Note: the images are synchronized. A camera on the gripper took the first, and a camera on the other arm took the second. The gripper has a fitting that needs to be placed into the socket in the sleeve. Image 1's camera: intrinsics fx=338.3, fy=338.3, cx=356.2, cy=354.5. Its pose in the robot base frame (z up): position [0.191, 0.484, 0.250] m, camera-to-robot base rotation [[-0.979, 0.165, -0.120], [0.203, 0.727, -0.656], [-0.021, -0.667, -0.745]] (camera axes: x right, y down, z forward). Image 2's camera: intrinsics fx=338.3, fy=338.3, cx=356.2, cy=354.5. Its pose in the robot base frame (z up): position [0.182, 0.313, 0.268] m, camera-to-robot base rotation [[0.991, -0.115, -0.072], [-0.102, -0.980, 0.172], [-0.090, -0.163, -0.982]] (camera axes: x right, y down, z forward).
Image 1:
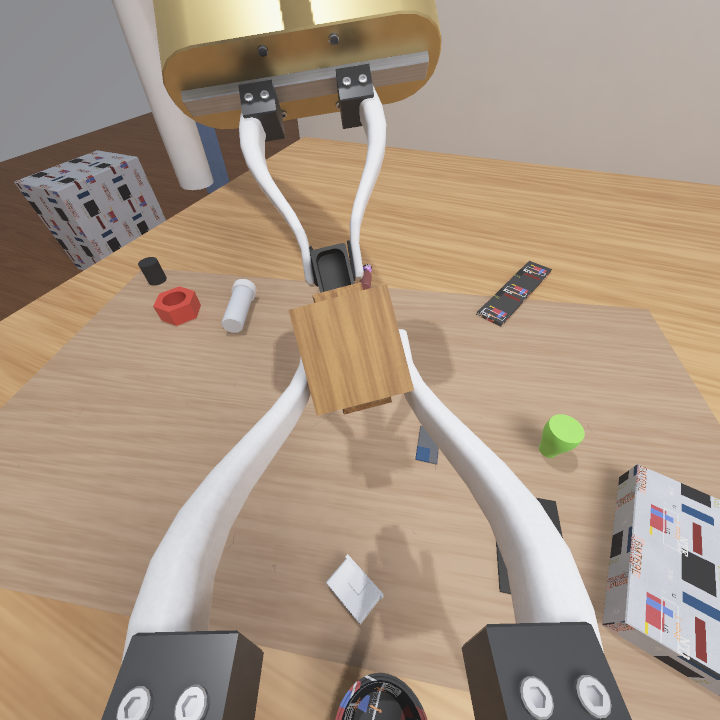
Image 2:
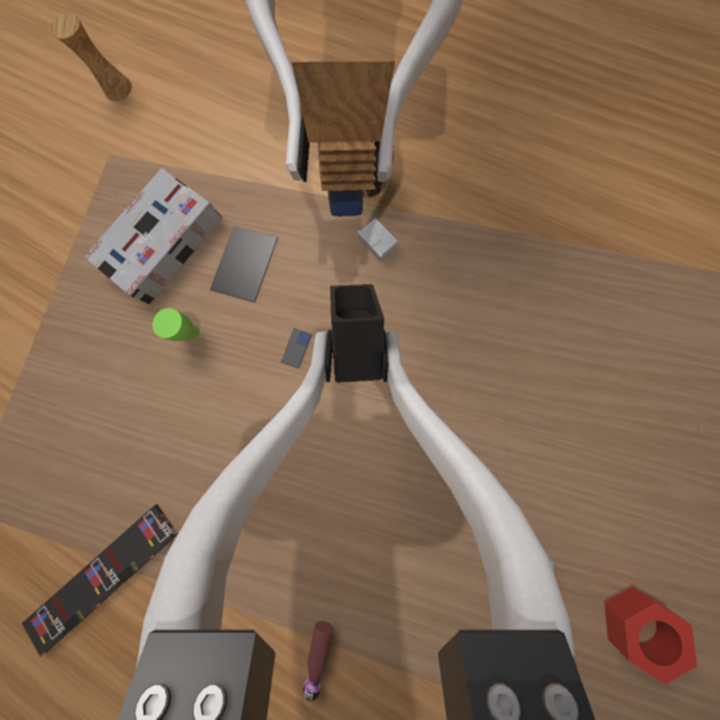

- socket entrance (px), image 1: [335, 279]
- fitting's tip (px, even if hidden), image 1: [352, 347]
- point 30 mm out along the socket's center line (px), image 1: [331, 271]
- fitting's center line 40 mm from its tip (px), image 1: [351, 350]
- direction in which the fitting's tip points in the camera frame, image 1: [0.00, -0.04, 1.00]
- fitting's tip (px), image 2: [344, 207]
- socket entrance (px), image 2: [354, 300]
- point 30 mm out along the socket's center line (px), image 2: [352, 208]
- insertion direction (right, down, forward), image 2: [0.01, 0.84, 0.54]
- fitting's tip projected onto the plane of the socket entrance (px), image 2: [346, 272]
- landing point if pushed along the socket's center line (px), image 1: [352, 343]
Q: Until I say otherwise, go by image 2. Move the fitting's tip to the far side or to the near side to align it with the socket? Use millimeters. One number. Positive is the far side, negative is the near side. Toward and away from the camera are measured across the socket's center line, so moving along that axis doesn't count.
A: -30.8
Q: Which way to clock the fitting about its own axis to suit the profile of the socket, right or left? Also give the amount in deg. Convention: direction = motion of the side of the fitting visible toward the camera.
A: left, 1°
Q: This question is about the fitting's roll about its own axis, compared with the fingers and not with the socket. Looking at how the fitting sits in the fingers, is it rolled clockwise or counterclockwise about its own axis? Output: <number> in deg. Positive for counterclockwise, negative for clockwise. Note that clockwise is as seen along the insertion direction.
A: 13
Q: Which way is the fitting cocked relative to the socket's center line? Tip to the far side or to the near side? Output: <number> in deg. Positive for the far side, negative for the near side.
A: 4
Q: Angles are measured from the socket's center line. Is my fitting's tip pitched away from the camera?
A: Yes.
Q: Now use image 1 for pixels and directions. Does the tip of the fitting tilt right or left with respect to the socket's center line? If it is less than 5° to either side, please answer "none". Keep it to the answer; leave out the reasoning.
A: none
